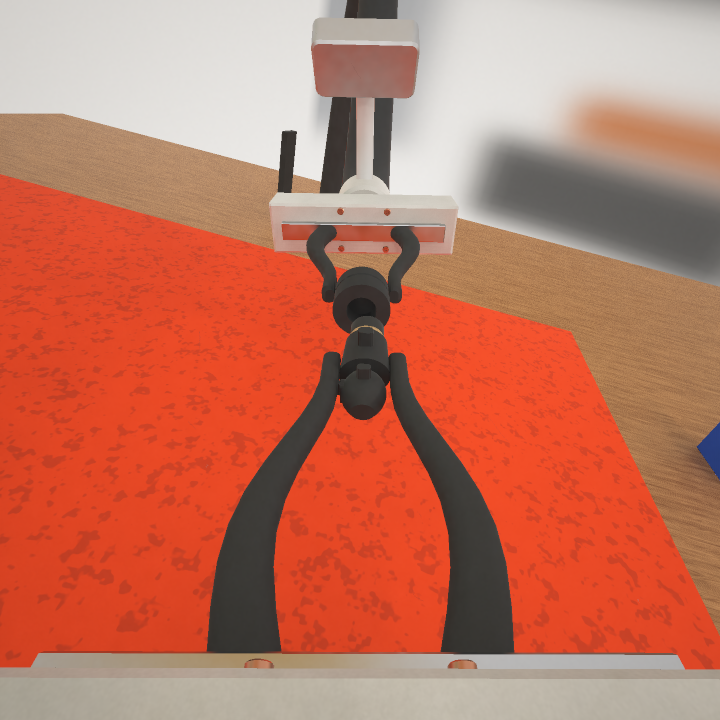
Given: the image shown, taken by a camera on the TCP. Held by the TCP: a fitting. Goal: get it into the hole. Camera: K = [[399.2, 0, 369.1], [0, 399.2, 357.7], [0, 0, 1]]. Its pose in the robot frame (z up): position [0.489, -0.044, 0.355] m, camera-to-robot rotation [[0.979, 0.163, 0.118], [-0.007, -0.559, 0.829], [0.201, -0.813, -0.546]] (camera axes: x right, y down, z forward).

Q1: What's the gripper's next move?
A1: Tilt the fitting's back end 9° toward the camera, pivoting on its tip. Shift the fitting 2.9 mm left and 2.6 mm away from the camera. Then push it straight in.
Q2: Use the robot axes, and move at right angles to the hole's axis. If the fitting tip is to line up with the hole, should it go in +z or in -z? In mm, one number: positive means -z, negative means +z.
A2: 3.1
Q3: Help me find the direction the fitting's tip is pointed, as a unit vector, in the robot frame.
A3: [0.00, 0.98, 0.18]
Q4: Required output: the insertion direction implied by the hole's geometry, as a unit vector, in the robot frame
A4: [0.00, 1.00, 0.02]
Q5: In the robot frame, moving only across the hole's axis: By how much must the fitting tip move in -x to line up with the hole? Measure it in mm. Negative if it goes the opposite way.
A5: 2.4
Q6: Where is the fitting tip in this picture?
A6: [367, 328]
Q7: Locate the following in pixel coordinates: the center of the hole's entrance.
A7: [361, 311]
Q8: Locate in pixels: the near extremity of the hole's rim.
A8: [361, 297]
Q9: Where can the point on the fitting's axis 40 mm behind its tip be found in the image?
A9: [363, 397]
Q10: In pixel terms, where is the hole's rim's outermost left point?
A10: [346, 311]
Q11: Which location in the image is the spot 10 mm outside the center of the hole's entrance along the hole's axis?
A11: [361, 321]
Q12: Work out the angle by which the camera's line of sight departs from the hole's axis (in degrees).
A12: 28°
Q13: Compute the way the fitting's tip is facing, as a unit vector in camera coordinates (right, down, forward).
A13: [0.03, -0.70, 0.72]
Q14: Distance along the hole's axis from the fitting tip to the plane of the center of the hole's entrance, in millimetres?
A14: 20.3 mm
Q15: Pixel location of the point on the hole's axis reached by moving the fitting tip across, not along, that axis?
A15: [360, 333]
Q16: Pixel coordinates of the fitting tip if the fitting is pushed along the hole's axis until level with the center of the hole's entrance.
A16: [367, 306]
